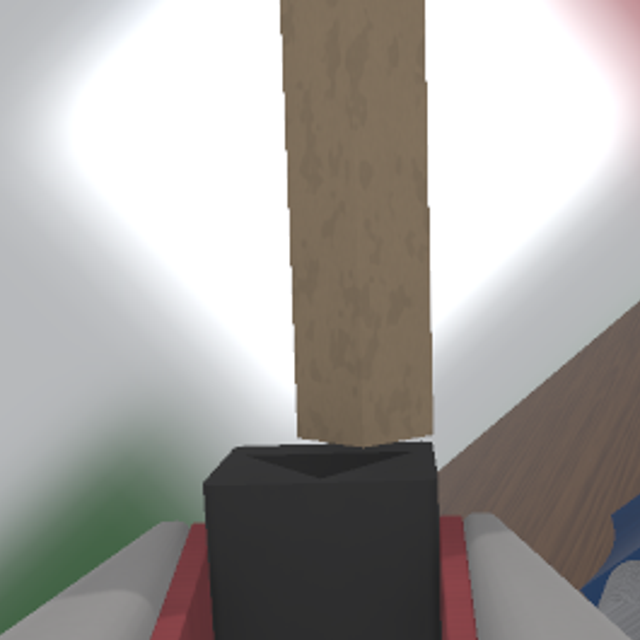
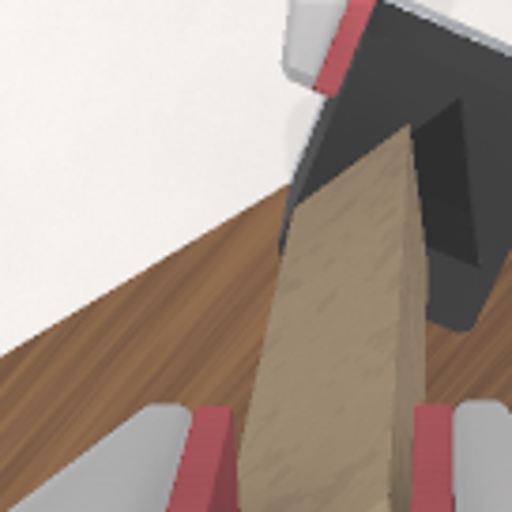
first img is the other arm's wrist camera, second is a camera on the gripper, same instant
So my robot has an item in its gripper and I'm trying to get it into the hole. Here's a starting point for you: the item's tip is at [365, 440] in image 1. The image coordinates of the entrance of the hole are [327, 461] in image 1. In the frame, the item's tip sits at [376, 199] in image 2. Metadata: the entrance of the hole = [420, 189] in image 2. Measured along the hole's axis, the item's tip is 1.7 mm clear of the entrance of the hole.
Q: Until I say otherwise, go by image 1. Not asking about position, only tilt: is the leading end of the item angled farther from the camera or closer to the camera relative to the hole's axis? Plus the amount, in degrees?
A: 3° closer
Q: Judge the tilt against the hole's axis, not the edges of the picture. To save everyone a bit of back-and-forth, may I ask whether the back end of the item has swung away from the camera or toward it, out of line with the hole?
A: Away
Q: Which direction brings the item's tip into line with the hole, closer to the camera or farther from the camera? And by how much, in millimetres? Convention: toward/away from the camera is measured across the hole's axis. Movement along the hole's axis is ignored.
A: 2.0 mm closer
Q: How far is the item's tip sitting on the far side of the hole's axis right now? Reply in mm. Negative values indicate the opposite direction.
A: 2.0
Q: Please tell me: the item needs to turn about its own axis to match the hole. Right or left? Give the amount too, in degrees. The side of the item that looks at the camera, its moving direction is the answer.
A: 1° left
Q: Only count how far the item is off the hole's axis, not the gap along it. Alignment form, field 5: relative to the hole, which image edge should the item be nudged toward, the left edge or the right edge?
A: Left edge
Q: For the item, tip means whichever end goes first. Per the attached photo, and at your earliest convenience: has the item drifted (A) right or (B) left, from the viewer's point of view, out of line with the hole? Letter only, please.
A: A
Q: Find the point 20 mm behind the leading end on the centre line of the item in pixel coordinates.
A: [358, 233]
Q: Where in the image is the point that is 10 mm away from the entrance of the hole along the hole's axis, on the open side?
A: [322, 359]
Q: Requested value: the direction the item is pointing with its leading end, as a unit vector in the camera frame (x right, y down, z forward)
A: [0.02, 0.98, 0.20]
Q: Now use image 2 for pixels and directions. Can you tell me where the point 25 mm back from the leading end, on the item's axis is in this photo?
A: [367, 289]
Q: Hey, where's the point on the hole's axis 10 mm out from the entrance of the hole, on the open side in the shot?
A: [422, 216]
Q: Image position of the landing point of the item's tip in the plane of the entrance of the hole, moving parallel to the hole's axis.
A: [376, 194]
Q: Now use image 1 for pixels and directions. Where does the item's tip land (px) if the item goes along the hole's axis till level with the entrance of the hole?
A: [365, 456]
